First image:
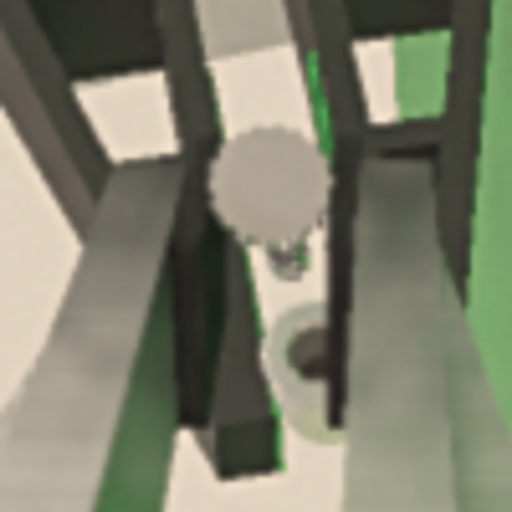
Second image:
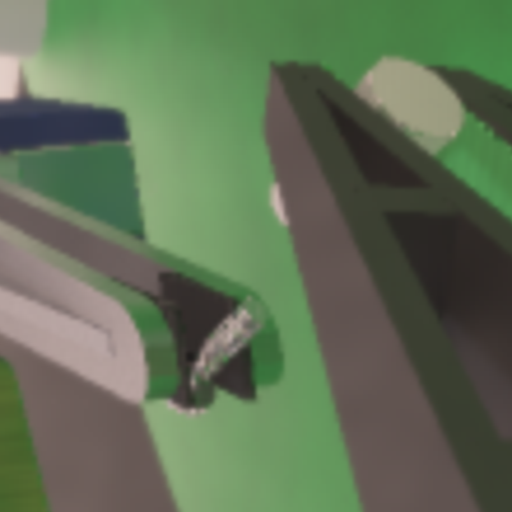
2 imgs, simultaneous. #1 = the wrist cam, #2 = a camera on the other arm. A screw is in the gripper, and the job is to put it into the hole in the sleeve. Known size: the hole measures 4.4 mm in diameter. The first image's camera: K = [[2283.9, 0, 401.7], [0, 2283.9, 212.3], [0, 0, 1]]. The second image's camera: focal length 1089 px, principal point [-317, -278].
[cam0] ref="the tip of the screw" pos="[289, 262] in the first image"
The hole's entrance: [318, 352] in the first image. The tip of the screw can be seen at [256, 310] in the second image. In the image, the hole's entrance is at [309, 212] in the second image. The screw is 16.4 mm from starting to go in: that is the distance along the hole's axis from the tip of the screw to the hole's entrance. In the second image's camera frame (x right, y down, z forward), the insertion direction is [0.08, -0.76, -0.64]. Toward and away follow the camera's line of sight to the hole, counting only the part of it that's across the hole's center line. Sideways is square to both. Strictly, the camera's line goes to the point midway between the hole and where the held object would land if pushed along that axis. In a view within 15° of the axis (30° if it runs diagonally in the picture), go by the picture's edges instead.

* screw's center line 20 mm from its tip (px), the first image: [274, 198]
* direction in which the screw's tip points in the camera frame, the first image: [0.00, 0.21, 0.98]
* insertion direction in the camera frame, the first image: [0.00, 0.21, 0.98]
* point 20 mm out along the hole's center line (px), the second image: [238, 289]
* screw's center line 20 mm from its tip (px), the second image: [193, 374]
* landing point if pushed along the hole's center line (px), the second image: [317, 247]
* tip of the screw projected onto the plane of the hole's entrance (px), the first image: [300, 303]

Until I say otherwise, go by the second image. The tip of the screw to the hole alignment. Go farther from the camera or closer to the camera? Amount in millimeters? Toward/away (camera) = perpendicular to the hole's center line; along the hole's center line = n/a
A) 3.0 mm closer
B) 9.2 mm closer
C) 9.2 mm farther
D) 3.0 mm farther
D

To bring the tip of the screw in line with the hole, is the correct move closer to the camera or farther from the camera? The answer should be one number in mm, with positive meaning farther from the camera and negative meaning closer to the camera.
3.0

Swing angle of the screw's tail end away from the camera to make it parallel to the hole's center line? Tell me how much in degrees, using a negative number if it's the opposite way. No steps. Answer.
0
